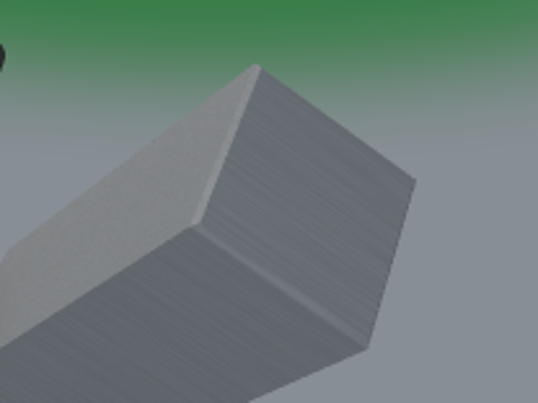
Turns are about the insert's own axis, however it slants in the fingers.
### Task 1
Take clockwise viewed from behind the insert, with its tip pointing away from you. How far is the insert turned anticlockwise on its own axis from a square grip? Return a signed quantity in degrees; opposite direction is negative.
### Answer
17
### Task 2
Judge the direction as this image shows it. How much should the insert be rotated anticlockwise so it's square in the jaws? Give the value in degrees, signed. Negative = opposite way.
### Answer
17
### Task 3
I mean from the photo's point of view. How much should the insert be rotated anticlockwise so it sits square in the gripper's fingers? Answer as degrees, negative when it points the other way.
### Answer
17
